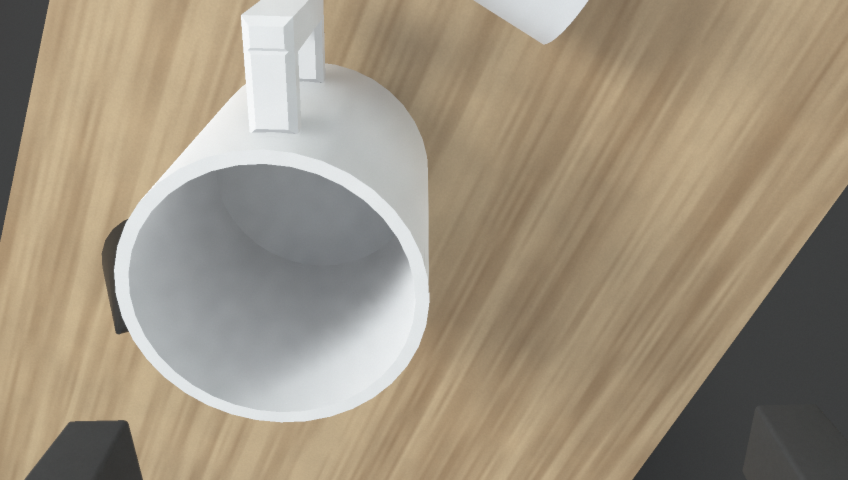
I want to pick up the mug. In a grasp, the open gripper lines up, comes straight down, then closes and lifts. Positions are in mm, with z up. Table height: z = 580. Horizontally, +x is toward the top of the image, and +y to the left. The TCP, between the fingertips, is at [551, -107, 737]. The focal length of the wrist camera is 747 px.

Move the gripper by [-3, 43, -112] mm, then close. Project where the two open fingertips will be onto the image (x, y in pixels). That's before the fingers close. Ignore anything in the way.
[125, 205] and [459, 196]

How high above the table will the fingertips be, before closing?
45 mm

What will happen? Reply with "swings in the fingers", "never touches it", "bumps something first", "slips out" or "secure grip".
secure grip

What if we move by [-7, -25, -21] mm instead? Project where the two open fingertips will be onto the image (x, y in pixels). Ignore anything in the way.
[307, 405] and [827, 393]

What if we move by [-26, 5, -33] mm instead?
[187, 440] and [646, 430]
